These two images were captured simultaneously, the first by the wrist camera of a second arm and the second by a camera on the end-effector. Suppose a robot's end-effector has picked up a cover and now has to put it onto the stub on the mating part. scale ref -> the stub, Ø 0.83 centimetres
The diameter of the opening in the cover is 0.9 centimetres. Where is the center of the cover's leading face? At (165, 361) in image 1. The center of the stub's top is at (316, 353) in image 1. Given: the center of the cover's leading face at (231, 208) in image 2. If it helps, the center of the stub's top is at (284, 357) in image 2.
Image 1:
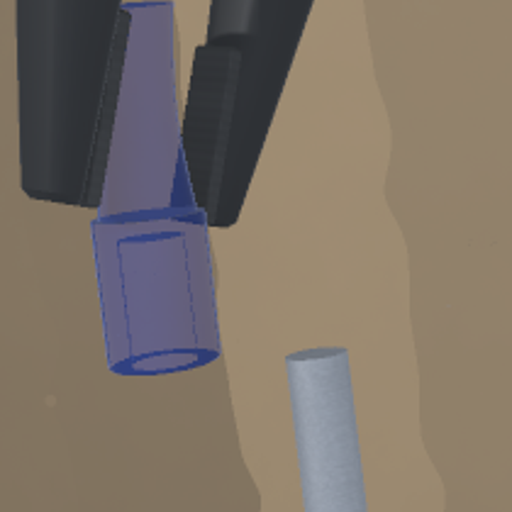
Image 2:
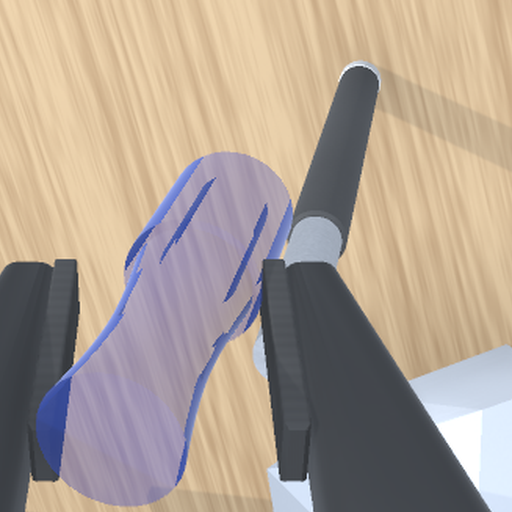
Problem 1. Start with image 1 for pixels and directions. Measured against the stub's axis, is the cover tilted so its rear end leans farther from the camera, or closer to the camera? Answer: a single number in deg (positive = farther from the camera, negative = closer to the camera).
-3
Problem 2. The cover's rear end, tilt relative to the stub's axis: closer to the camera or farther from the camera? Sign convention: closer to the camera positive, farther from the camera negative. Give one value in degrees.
3
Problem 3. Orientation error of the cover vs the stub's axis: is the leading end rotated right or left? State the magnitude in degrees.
1 degree left
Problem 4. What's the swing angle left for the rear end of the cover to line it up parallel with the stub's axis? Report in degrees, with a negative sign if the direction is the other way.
1
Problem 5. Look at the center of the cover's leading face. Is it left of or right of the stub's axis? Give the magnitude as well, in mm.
20.1 mm left
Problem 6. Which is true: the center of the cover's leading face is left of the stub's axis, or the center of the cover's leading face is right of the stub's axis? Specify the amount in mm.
20.1 mm left
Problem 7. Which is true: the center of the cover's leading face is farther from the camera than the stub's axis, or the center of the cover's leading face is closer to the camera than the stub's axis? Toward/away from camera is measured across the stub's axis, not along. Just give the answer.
Farther
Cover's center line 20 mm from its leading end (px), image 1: (148, 216)
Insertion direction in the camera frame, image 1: [0.12, 0.99, 0.06]
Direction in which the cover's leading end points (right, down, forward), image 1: [0.10, 0.99, 0.11]
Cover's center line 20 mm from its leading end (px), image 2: (192, 283)
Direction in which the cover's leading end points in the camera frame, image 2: [0.26, -0.37, 0.89]
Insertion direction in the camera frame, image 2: [0.23, -0.33, 0.91]
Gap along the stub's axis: 0.6 mm
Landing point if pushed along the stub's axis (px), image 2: (232, 207)
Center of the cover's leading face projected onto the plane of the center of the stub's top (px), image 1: (165, 365)
